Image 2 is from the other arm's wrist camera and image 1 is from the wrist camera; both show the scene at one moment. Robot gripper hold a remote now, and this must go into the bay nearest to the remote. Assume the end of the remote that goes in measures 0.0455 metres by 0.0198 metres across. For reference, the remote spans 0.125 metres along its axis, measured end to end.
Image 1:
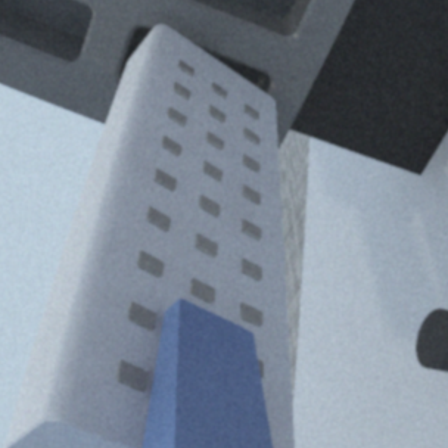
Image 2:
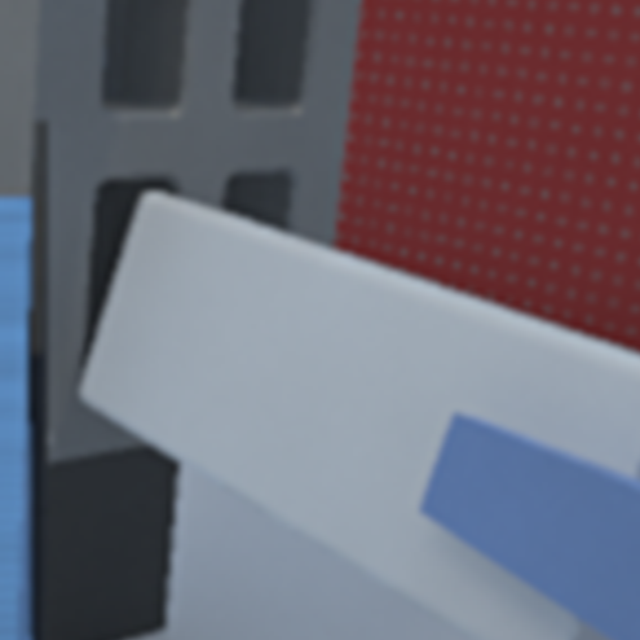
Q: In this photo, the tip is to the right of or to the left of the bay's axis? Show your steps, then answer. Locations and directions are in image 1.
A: Tip at (202, 84), bay at (194, 79)
Gap along the axis ≈ 4.1 mm
Pushed straight in, it lands at (202, 78)
Its miss has a component of 8.4 px to the right
Scale that way ≈ 3.17 px/mm
Offset = 8.4 / 3.17 = 2.6 mm
So: Right
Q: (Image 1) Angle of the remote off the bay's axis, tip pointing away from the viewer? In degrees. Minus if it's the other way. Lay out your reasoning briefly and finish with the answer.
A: Tip at (202, 84)
50 mm back along its center line: (188, 189)
If it were straight, that would be at (190, 173)
The difference has a component of 16.1 px away from the viewer
At about 3.43 px/mm, that's 16.1 / 3.43 = 4.7 mm
Its tail end leans asin(4.7 / 50) = 5° that way, so its tip points toward the viewer
So: -5
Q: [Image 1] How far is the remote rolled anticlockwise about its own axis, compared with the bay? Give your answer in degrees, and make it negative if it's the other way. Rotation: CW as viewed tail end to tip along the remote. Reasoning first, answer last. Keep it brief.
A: Across its tip, its midline runs from (141, 43) to (259, 122)
Matched to the bay, that would run from (132, 58) to (269, 108)
So it's rolled about 15° clockwise
So: -15
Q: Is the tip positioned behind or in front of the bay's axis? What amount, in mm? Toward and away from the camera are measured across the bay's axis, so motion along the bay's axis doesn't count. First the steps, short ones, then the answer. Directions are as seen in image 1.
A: Image 1: tip at (202, 84), bay at (194, 79)
Image 2: tip at (147, 305), bay at (131, 290)
Let g be the gap along the axis, d the offset away from image 1's camera, and s the offset to the right in image 1
s ≈ 2.6 mm
In image 1 it looks 1.0 mm out along the axis: 0.42 g + 0.91 d - 0.01 s = 1.0
In image 2 it looks 4.2 mm out along the axis: 0.65 g - 0.63 d + 0.43 s = 4.2
Solving: g = 4.0 mm, d = -0.7 mm
So: In front, 0.7 mm
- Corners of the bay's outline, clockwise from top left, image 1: (135, 24), (274, 78), (249, 130), (115, 81)
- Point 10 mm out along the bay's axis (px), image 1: (192, 93)
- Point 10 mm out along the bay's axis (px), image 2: (161, 301)
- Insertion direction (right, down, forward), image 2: [-0.58, -0.25, 0.77]
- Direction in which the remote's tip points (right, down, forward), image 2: [-0.51, -0.28, 0.82]
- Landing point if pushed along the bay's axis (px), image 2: (135, 300)
